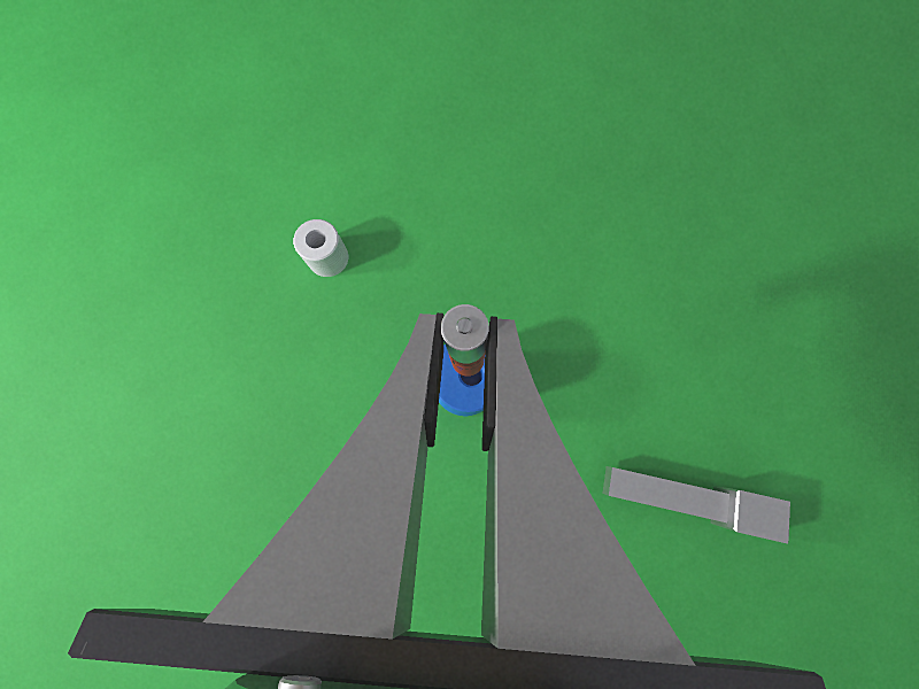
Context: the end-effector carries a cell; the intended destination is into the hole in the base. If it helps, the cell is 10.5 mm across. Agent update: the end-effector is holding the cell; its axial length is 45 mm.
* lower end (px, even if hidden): (467, 360)
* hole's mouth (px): (471, 374)
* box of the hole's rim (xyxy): [460, 362, 483, 385]
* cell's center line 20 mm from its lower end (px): (466, 348)
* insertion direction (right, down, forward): [-0.01, 0.20, 0.98]

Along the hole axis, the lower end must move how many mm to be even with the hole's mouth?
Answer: Unclear from nearly end-on: roughly 61 to 82 mm. A look from the side would help.
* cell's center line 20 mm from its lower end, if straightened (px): (471, 346)

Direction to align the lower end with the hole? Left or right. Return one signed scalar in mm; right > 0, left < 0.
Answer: 5

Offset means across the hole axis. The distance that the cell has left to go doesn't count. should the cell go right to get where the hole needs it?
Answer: yes

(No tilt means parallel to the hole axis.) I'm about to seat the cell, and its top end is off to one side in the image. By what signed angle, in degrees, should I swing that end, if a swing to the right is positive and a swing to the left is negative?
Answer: 4°

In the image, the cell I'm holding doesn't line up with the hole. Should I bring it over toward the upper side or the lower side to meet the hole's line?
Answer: upper

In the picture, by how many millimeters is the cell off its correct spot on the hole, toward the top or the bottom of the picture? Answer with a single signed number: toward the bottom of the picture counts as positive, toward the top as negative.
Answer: +6 mm

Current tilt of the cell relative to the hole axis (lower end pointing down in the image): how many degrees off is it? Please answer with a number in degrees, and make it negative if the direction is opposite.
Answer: -1
